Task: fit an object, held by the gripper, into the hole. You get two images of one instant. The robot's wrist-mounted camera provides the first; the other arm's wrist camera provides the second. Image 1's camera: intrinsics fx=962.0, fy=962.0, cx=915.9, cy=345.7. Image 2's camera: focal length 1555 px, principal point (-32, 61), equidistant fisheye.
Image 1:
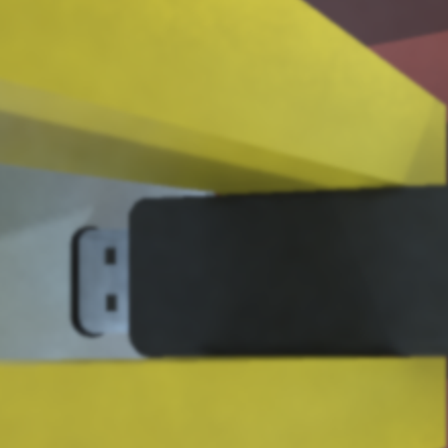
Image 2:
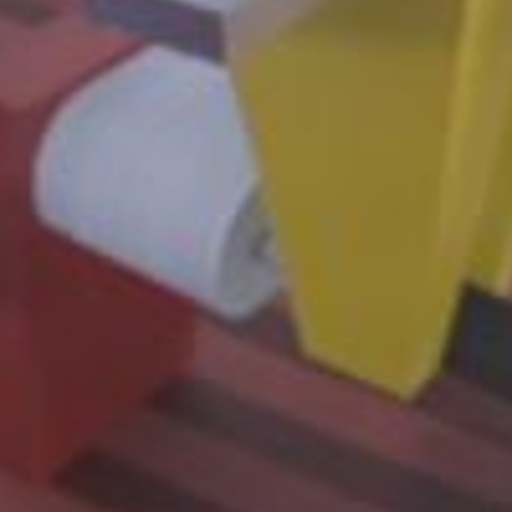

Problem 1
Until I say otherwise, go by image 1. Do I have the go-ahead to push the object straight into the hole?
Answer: Yes. It's lined up and straight, so guide it straight in.
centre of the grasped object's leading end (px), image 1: (93, 281)
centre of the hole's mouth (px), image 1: (91, 281)
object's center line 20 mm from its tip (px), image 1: (305, 276)
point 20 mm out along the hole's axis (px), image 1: (303, 278)
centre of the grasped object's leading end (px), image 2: (270, 240)
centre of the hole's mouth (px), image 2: (269, 239)
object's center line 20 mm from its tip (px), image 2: (396, 298)
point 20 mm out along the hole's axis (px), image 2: (394, 298)
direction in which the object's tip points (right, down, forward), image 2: [-0.72, -0.32, 0.62]
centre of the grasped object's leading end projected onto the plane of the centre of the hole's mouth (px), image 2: (269, 239)
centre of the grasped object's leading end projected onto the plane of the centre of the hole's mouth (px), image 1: (91, 281)
